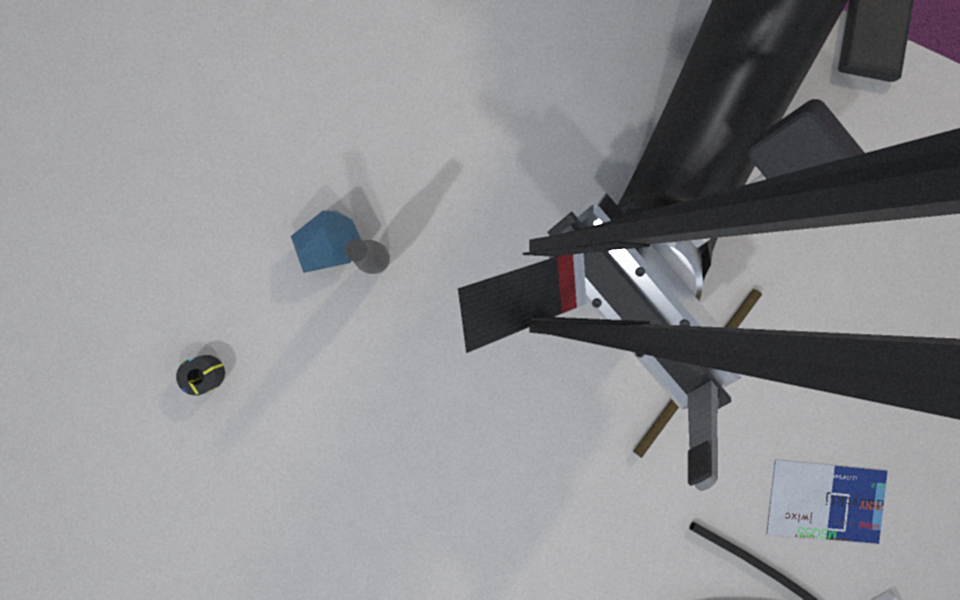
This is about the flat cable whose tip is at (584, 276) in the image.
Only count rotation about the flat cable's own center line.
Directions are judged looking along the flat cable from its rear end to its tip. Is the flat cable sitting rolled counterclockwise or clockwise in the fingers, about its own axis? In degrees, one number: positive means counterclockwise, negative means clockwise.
-8
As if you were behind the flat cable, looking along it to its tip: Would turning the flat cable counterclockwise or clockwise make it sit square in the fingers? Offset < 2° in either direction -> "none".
Counterclockwise
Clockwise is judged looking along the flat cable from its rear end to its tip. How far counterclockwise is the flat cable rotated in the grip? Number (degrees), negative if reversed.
-8
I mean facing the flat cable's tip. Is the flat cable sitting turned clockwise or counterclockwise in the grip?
Counterclockwise
